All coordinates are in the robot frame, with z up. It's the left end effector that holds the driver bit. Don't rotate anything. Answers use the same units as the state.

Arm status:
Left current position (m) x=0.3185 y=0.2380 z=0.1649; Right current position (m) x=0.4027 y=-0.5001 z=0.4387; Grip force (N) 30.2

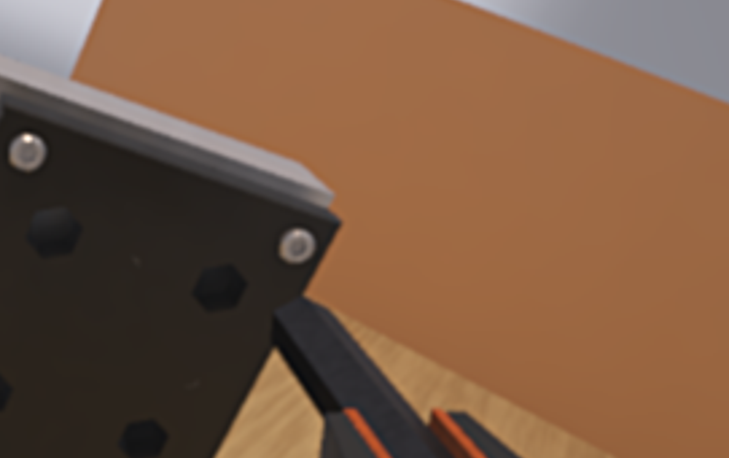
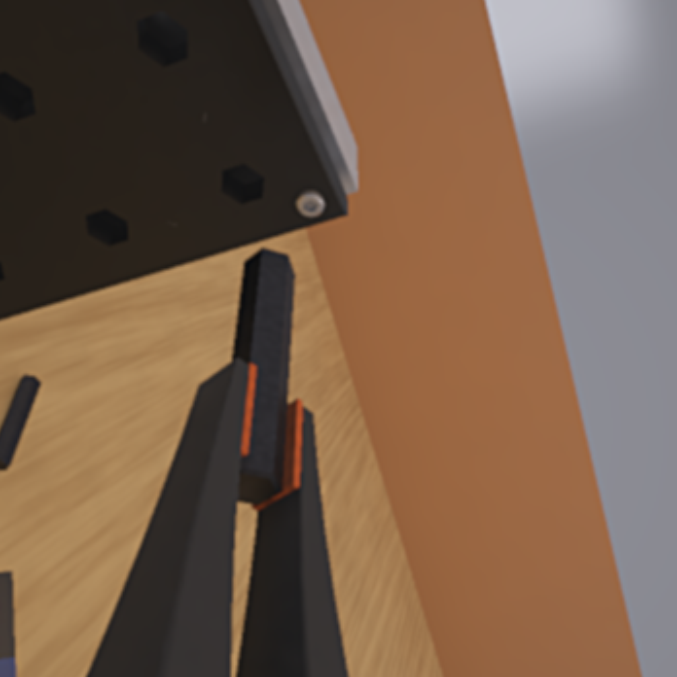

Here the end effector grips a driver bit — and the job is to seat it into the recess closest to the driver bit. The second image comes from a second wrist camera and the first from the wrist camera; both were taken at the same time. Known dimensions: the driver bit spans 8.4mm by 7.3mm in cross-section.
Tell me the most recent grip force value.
30.2 N
